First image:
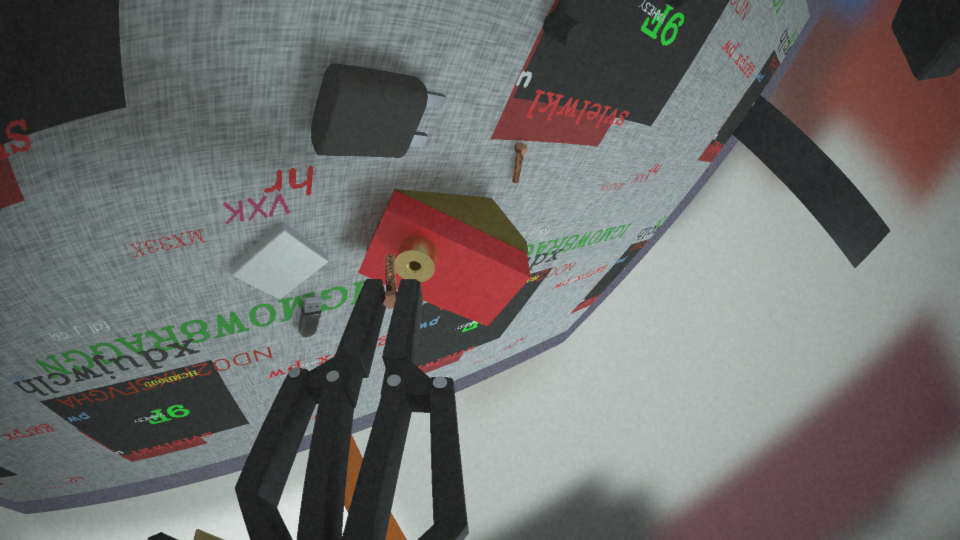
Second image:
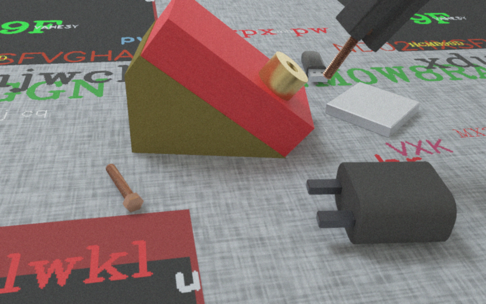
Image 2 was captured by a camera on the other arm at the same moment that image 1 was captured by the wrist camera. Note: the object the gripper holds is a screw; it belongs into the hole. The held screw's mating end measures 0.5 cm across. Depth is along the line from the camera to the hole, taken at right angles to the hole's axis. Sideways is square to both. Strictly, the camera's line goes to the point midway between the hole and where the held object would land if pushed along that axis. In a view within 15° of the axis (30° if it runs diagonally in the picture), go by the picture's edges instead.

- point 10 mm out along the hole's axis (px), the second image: [305, 52]
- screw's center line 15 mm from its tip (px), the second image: [344, 53]
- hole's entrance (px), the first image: [414, 267]
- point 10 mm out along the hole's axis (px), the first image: [411, 279]
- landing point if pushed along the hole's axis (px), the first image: [393, 247]
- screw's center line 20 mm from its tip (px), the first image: [391, 283]

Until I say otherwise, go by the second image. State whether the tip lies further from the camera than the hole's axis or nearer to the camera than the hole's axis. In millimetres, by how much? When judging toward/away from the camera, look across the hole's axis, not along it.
0.7 mm nearer
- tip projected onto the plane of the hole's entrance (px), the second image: [314, 88]

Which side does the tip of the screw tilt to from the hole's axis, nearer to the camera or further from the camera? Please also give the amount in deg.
10° further

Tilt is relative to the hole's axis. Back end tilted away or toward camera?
toward
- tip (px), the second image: [326, 76]
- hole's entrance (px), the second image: [292, 66]
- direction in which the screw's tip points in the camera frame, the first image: [-0.21, -0.62, 0.76]
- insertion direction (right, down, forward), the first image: [0.02, -0.64, 0.77]

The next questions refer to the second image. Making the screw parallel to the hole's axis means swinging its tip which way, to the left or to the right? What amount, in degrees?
8° left
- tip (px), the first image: [390, 257]

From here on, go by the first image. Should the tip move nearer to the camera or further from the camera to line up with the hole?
further

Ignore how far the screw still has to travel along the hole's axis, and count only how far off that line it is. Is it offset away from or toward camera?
Toward

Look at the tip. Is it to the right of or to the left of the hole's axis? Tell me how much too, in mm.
13.4 mm left

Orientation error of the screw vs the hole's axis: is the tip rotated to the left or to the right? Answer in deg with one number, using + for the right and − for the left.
-12

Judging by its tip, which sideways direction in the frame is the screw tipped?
Left
